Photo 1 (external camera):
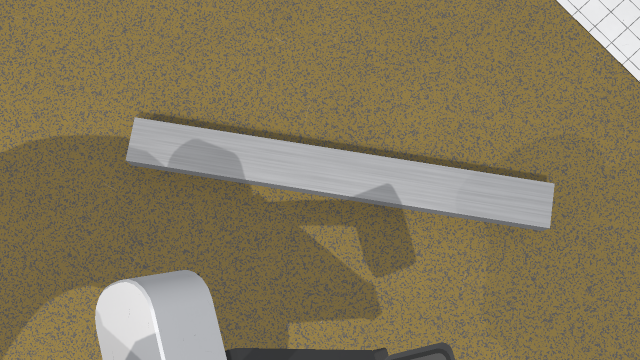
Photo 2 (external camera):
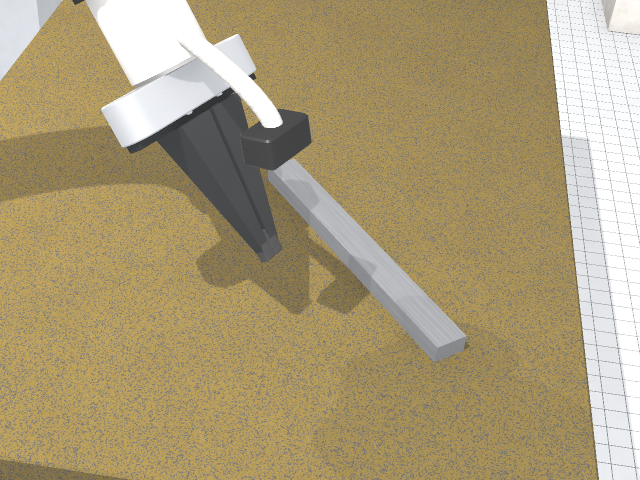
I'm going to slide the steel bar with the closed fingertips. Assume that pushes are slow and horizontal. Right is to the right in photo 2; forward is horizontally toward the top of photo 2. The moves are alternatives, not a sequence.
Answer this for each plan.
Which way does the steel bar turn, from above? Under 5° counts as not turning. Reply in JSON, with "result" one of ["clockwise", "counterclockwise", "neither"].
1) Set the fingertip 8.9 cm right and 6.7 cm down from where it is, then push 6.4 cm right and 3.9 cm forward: {"result": "counterclockwise"}
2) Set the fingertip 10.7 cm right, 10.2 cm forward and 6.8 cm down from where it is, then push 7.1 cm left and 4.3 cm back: {"result": "clockwise"}
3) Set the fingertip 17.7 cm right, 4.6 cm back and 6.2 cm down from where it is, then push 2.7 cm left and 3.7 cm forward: {"result": "neither"}
